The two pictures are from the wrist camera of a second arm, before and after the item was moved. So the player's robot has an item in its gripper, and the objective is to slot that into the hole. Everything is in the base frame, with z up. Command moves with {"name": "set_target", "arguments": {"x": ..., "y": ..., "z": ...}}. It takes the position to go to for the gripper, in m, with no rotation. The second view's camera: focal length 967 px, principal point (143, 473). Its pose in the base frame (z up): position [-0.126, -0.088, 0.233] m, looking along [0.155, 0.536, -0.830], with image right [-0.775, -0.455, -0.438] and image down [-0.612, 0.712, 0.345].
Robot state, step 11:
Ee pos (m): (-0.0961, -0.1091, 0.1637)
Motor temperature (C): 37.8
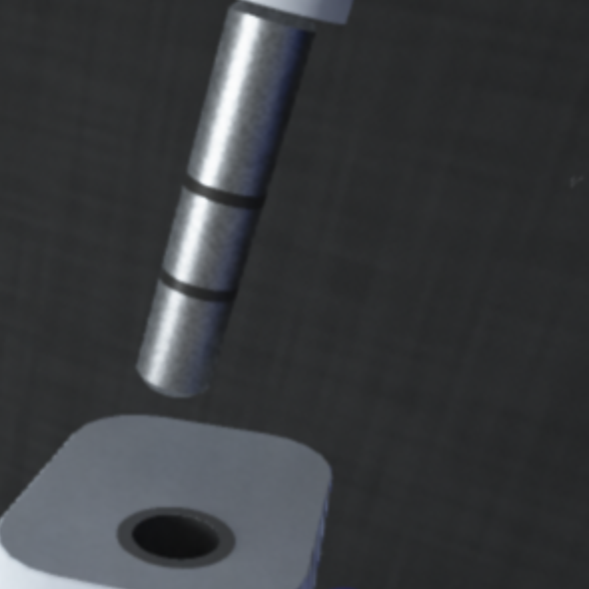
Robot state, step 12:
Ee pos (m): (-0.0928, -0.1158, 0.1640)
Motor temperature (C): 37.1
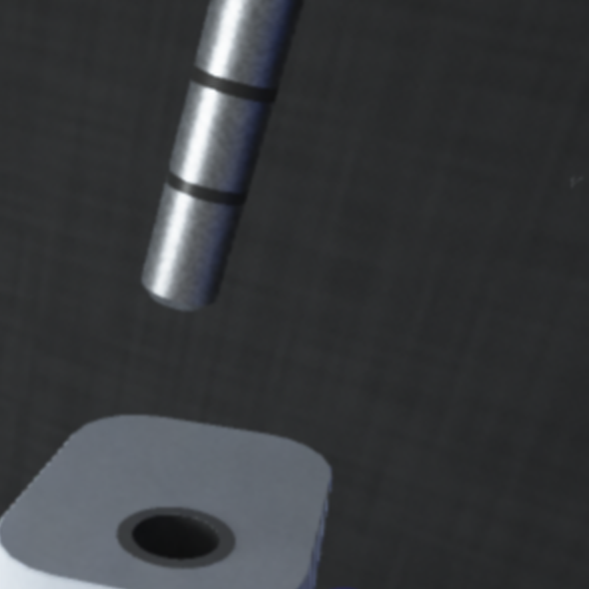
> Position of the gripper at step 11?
(-0.0961, -0.1091, 0.1637)

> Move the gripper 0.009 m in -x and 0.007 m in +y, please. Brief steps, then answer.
Now at (-0.0928, -0.1158, 0.1640)
Move by (-0.0090, 0.0070, 0.0000)
x: -0.0928 - 0.0090 = -0.1018
y: -0.1158 + 0.0070 = -0.1088
z: 0.1640 + 0.0000 = 0.1640
Final answer: {"name": "set_target", "arguments": {"x": -0.1018, "y": -0.1088, "z": 0.1640}}
